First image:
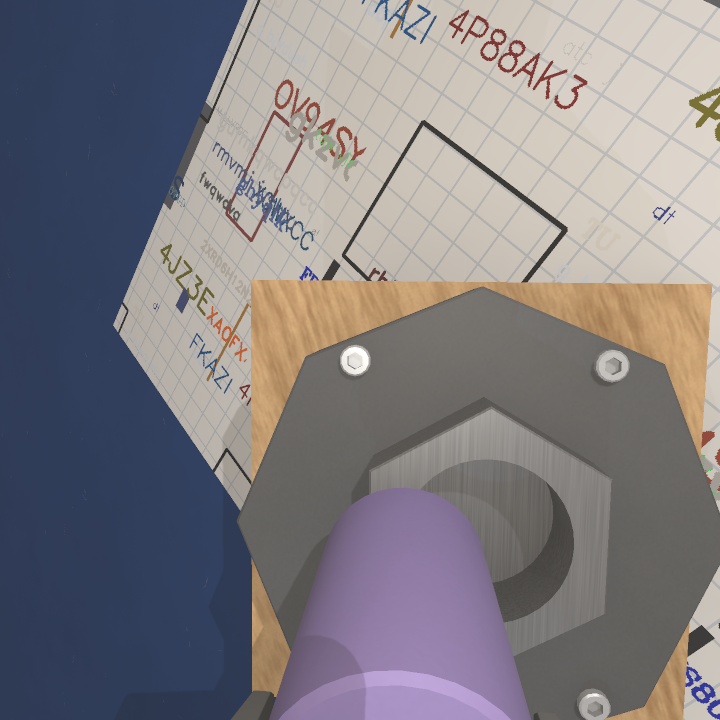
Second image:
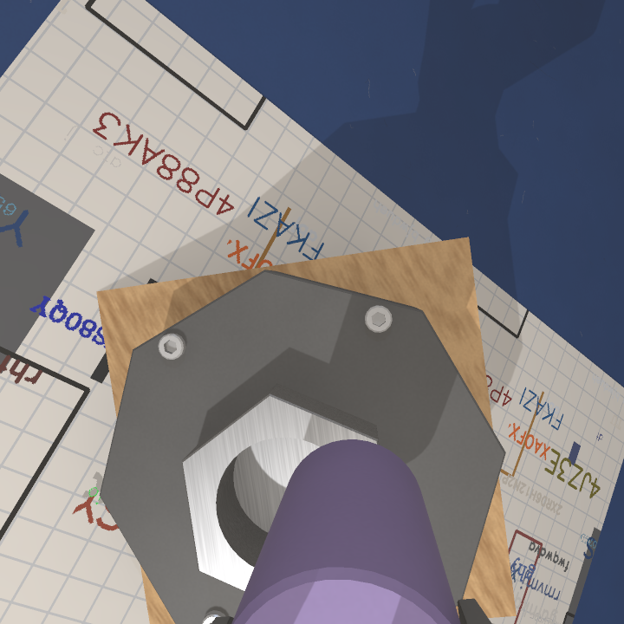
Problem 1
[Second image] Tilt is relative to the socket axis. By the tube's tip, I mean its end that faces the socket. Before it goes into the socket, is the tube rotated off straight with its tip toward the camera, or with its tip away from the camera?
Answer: It's rotated with its tip away from the camera.
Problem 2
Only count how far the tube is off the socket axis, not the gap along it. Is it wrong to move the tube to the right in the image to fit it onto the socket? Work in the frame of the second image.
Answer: Yes
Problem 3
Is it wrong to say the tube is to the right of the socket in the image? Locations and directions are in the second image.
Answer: No
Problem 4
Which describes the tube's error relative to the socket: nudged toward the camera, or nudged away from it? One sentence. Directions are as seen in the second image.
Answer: It's nudged toward the camera.
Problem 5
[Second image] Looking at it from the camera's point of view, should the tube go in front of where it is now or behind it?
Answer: behind
